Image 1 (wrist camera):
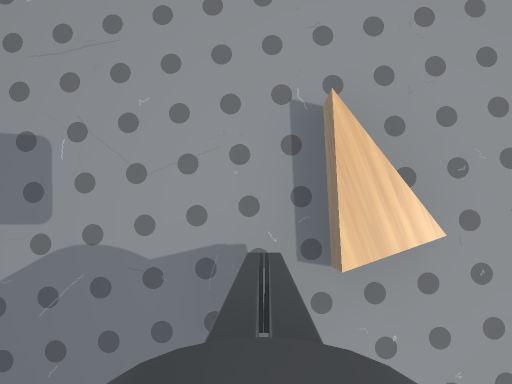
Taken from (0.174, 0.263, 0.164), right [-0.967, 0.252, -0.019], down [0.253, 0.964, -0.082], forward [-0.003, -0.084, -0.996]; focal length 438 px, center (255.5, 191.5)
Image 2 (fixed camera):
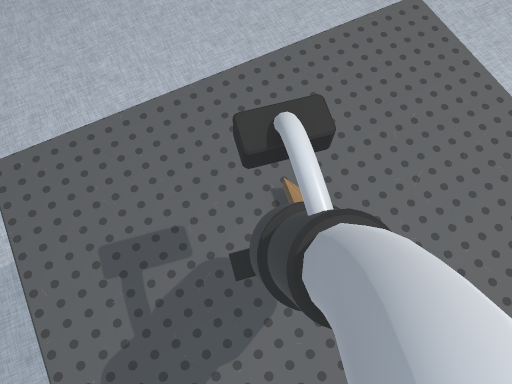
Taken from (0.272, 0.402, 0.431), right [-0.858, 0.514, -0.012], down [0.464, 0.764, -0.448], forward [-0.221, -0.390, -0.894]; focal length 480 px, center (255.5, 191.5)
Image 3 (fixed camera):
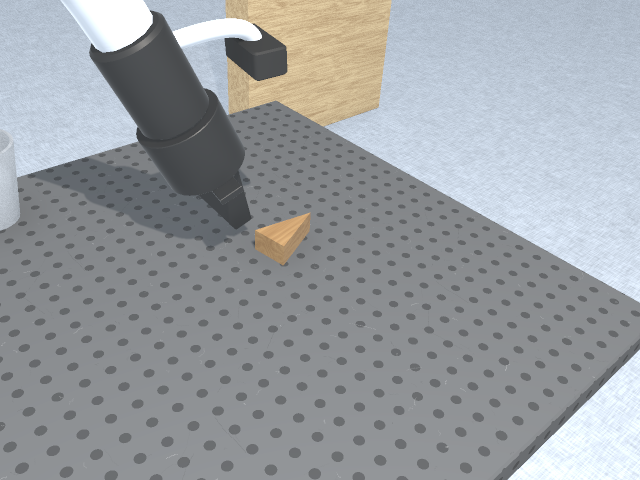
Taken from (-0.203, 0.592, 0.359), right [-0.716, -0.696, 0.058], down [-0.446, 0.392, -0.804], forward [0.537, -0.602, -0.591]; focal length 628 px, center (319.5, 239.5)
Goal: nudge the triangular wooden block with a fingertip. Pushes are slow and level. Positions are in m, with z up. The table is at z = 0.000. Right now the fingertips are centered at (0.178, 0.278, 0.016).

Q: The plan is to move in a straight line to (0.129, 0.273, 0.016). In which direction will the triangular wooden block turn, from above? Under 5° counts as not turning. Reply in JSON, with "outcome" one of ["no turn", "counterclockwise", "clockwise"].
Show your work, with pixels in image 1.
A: The push goes from (264, 275) to (401, 223).
In image 1, it goes mostly right.
The center of mass is at (365, 199).
The push's line passes below the center of mass.
Pushing right, below the center of mass, turns it counterclockwise.
Answer: {"outcome": "counterclockwise"}

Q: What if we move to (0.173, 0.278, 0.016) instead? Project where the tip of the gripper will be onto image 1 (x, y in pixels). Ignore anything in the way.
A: (276, 271)

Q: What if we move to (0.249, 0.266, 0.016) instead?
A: (52, 294)

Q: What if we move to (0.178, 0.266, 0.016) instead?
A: (255, 241)

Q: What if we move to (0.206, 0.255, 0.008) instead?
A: (170, 229)
